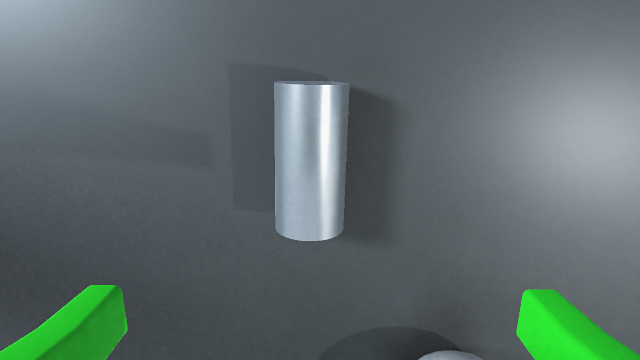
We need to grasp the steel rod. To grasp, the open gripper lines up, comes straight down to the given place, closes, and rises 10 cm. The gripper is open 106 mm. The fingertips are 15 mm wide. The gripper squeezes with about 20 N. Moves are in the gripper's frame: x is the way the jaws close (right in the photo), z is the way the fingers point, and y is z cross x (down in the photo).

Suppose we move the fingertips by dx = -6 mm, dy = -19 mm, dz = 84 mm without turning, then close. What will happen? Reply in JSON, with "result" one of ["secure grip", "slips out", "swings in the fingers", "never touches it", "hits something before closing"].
{"result": "slips out"}
